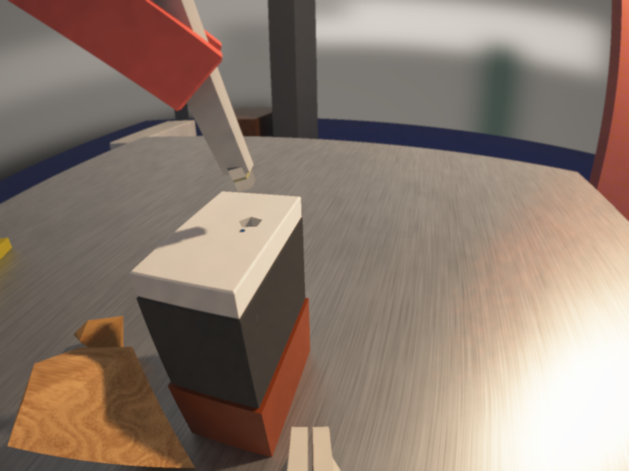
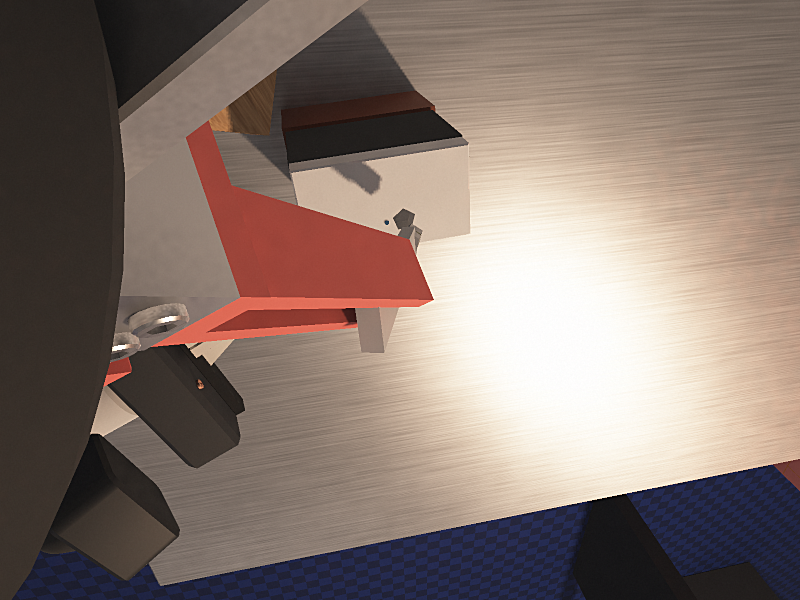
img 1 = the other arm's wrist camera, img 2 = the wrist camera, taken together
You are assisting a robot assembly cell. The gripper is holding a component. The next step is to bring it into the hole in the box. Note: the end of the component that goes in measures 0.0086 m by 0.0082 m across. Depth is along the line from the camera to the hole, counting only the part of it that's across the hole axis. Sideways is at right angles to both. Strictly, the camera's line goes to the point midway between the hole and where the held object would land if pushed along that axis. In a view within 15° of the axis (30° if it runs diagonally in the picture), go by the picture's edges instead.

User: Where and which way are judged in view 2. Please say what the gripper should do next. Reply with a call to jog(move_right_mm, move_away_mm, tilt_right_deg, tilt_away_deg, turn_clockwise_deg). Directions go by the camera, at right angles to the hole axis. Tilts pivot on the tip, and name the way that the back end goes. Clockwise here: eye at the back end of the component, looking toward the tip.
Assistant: jog(-0.3, 0.4, 16, 15, 0)
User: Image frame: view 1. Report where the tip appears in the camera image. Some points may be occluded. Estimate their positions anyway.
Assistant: (245, 184)
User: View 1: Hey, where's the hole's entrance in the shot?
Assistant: (250, 222)
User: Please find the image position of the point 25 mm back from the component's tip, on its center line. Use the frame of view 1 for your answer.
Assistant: (221, 131)
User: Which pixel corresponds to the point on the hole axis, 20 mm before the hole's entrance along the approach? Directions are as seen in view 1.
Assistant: (245, 175)
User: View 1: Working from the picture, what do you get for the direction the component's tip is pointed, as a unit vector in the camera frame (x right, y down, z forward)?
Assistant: [0.23, 0.66, 0.71]
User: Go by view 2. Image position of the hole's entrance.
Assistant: (404, 219)
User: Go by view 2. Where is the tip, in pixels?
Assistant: (412, 233)
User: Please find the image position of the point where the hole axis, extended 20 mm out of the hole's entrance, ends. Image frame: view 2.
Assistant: (414, 238)
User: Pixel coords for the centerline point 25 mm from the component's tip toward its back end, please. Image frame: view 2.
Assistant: (402, 256)
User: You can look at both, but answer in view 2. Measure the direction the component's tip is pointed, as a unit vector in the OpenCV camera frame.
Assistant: [0.18, -0.45, 0.88]
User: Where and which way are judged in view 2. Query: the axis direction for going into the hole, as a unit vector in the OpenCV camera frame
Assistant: [-0.19, -0.53, 0.83]
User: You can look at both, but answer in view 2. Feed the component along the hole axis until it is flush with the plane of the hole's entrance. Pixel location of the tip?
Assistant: (404, 218)
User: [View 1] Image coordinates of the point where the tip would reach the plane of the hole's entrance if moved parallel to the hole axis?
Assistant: (249, 221)
